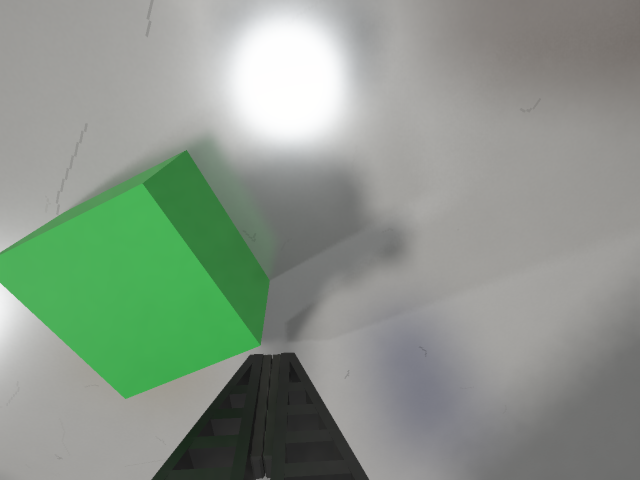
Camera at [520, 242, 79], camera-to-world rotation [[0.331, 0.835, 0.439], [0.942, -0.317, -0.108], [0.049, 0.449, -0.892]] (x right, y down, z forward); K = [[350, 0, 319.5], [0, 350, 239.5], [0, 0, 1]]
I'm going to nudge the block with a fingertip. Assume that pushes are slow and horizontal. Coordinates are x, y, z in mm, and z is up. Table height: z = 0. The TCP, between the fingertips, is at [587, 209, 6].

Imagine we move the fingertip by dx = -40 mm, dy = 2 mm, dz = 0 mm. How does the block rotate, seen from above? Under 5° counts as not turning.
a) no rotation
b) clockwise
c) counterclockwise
c

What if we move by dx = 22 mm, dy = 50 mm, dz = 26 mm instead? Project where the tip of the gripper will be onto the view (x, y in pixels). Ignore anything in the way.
[509, 458]
